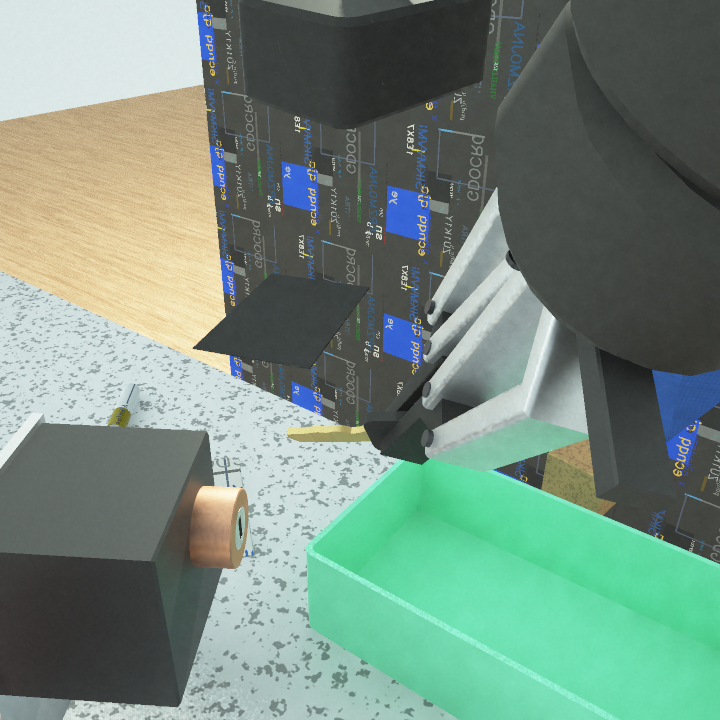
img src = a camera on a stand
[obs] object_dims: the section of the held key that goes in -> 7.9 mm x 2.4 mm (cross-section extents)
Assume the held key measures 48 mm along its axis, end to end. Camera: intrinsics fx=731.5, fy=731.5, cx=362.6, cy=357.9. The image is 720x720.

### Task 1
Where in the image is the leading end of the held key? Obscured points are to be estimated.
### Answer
(288, 433)

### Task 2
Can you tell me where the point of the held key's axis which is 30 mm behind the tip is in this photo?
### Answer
(374, 432)

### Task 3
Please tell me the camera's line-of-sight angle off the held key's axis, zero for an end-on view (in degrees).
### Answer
67°

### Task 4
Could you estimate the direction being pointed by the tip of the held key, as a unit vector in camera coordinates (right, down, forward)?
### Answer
[-0.95, 0.04, 0.29]

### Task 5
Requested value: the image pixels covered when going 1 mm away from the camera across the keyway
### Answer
0.7

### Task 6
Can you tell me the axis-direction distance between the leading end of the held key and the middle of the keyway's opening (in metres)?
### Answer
0.0132 m

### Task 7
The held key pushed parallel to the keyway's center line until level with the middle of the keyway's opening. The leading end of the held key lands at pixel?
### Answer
(249, 431)

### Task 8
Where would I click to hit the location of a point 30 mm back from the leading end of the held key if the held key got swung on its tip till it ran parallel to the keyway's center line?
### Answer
(377, 437)

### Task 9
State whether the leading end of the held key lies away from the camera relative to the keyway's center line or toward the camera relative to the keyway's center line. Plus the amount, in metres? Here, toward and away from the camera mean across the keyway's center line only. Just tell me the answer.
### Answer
away, 0.0030 m

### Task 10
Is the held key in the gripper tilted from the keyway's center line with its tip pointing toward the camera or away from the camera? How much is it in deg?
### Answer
away, 15°

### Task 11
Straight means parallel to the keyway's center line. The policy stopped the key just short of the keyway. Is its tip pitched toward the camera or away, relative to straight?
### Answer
Its tip is pitched away from the camera.

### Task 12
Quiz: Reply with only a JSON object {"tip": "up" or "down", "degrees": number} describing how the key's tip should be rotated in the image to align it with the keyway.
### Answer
{"tip": "up", "degrees": 2}

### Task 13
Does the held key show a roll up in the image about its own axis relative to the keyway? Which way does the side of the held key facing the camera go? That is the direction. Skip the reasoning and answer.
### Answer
no

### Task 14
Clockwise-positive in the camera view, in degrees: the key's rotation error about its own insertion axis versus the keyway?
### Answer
-25°
